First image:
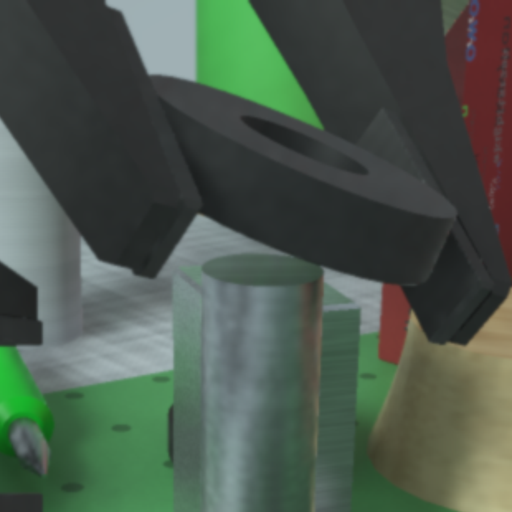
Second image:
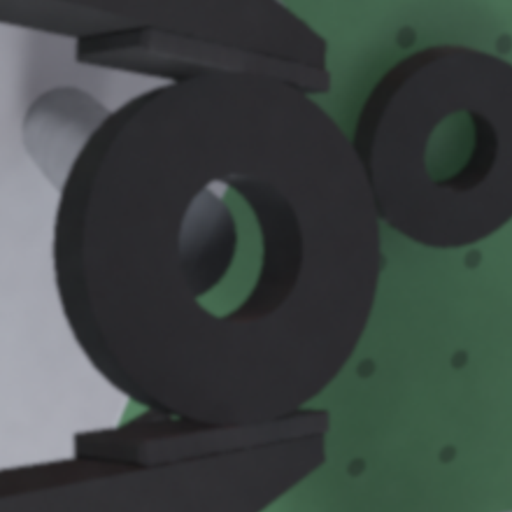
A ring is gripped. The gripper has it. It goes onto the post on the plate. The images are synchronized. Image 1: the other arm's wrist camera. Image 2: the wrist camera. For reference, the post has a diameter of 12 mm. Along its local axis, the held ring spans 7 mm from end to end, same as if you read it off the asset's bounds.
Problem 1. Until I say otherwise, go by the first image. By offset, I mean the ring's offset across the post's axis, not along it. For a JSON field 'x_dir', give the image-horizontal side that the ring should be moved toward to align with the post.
left
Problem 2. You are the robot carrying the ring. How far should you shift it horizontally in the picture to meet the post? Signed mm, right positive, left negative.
-1.2 mm
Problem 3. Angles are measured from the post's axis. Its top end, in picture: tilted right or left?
right
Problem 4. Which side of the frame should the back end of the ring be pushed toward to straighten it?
Left
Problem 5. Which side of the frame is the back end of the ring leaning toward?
Right
